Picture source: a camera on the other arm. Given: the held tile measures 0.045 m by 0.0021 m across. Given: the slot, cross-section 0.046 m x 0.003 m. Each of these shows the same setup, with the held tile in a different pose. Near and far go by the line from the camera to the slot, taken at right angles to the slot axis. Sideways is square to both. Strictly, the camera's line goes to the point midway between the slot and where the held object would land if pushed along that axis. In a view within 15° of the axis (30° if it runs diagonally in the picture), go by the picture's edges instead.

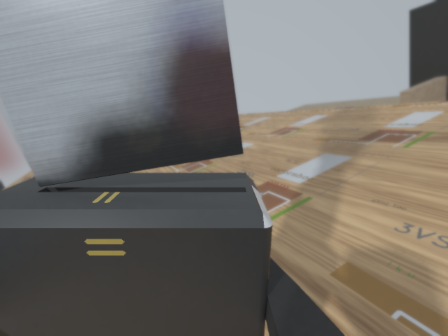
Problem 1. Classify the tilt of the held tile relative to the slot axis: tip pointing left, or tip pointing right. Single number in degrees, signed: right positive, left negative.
9
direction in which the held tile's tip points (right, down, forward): [0.16, 0.94, 0.31]
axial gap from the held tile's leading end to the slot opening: 5 mm

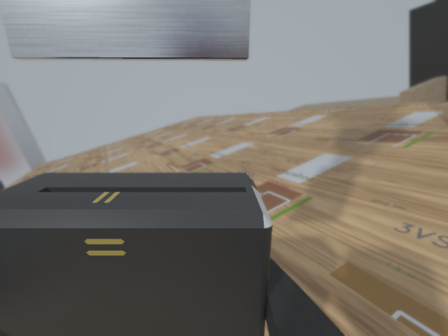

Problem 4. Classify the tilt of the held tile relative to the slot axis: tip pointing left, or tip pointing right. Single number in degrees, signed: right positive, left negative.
0
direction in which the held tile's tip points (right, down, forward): [0.00, 0.96, 0.28]
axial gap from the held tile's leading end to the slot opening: 27 mm

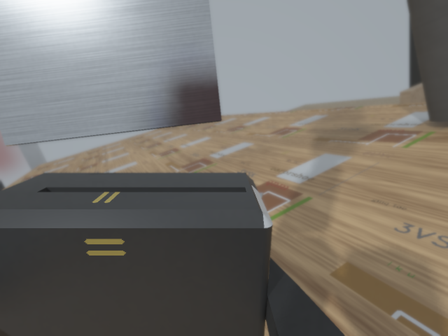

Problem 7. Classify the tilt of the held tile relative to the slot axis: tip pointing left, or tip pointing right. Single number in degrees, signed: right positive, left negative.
5
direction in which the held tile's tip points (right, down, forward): [0.11, 0.97, 0.21]
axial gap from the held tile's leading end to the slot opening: 13 mm

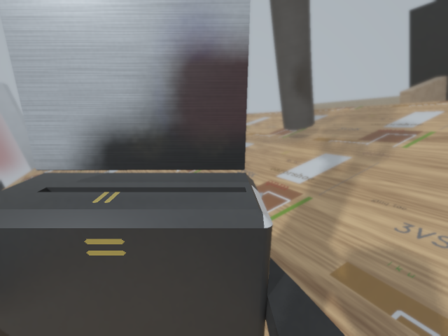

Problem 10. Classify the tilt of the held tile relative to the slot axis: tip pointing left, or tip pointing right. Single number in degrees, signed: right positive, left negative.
0
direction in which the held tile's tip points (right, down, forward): [0.00, 0.96, 0.29]
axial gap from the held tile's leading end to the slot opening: 5 mm

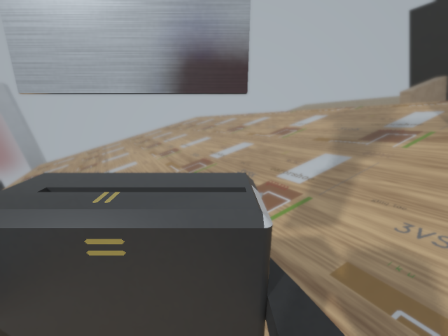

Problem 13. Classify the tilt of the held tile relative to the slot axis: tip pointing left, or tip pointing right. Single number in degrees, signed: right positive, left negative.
0
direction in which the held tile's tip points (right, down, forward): [0.00, 0.96, 0.28]
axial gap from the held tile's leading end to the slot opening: 20 mm

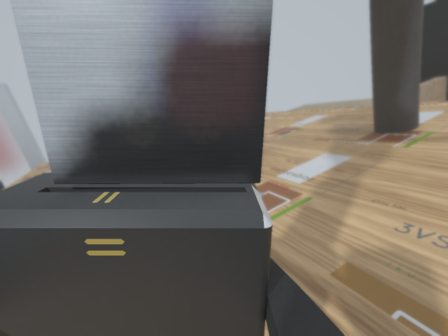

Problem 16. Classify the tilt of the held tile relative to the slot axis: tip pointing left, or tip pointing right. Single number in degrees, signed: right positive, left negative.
1
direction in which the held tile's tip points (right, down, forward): [0.00, 0.94, 0.33]
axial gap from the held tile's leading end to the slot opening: 2 mm

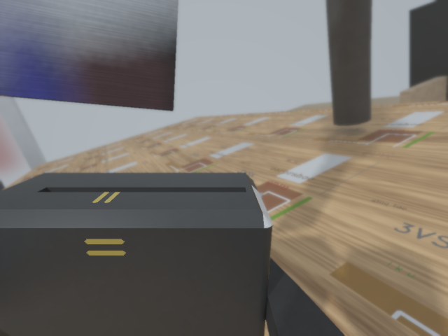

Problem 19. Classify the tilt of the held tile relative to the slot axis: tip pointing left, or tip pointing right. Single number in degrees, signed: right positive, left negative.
-6
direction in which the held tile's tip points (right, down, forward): [-0.09, 0.96, 0.25]
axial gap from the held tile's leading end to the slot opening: 19 mm
